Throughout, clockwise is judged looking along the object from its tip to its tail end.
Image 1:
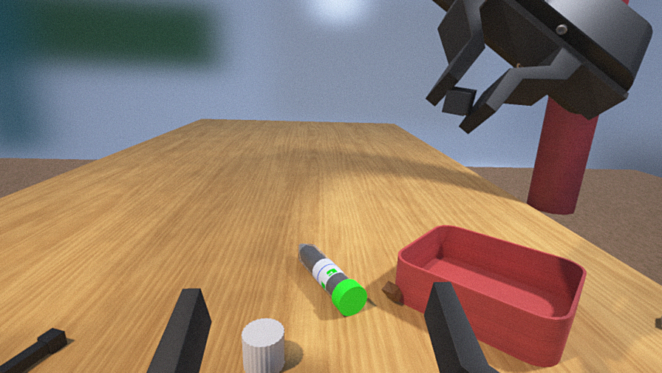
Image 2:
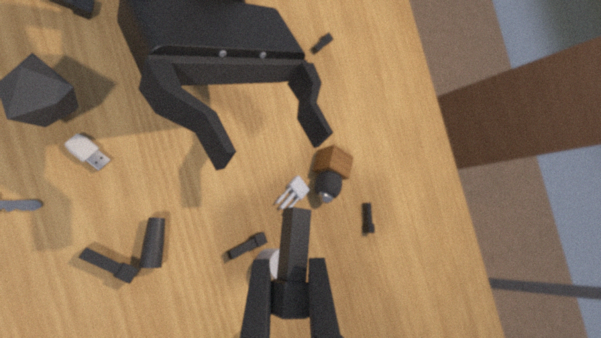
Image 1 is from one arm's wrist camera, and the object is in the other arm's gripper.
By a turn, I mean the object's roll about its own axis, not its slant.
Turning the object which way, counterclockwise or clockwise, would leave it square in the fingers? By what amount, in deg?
clockwise, 29 degrees
